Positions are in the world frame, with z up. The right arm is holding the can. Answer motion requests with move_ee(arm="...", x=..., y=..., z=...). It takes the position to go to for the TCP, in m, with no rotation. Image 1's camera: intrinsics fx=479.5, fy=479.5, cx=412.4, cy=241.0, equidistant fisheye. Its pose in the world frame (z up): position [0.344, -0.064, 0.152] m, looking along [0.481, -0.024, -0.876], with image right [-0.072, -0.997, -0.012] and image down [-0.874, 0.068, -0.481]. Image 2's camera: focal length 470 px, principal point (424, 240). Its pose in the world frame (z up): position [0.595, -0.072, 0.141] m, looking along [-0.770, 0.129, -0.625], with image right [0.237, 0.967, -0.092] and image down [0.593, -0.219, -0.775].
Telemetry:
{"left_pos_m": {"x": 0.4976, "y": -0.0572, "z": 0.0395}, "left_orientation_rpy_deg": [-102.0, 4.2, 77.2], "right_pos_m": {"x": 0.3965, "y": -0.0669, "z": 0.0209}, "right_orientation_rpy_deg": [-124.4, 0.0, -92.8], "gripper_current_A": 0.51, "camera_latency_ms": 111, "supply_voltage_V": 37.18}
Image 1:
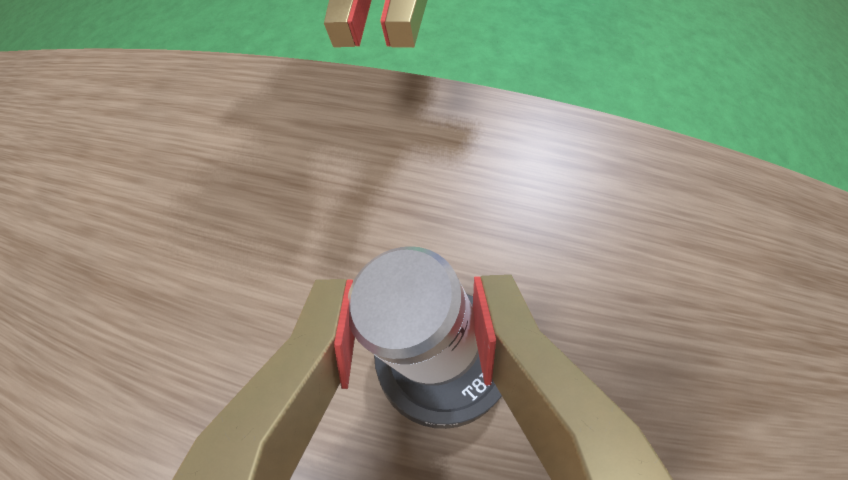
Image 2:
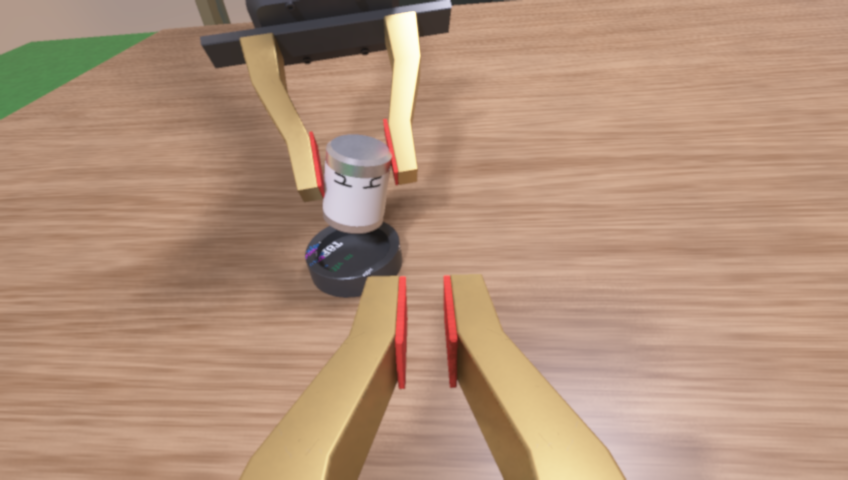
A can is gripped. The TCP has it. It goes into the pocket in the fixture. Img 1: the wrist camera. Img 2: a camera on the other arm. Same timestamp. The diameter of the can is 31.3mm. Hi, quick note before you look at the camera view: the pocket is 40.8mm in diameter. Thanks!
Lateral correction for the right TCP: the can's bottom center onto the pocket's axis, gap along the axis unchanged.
move_ee(arm="right", x=0.3962, y=-0.0706, z=0.0209)

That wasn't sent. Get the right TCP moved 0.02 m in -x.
move_ee(arm="right", x=0.3765, y=-0.0669, z=0.0209)
